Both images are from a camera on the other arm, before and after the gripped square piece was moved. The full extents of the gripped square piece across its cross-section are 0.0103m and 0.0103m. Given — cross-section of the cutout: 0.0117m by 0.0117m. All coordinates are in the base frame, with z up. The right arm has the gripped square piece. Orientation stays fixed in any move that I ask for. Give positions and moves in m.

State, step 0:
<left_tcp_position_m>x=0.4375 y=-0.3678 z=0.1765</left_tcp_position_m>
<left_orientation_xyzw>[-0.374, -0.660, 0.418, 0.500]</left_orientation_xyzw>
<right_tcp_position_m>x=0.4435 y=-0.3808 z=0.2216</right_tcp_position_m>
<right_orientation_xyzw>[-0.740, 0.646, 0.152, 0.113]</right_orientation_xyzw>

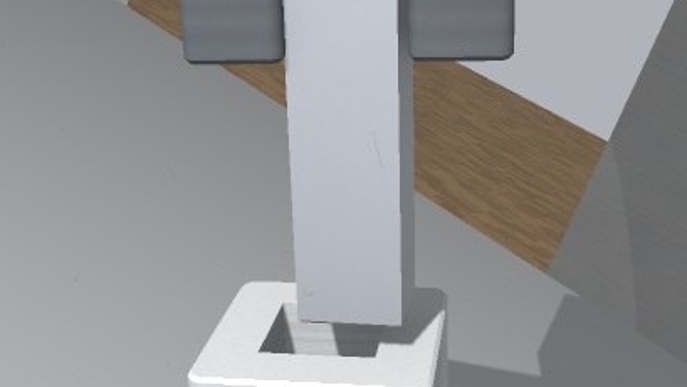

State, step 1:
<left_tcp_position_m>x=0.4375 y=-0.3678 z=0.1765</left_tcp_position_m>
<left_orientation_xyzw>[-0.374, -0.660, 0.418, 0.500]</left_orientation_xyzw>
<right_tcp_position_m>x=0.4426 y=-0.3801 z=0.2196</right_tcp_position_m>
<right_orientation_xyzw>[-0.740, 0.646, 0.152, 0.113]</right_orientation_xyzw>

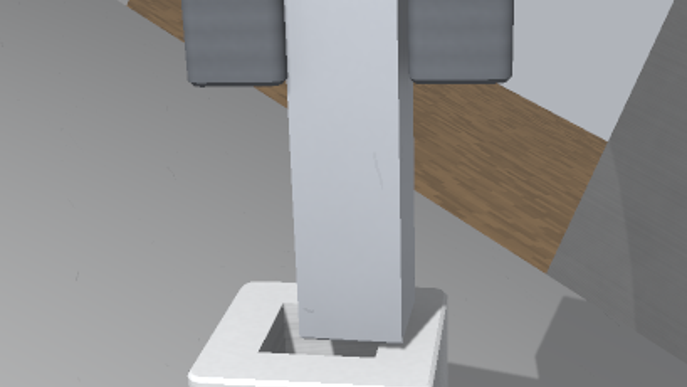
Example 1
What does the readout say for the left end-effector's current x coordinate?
0.4375
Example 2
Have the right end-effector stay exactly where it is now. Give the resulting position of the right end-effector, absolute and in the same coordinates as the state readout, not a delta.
x=0.4426 y=-0.3801 z=0.2196
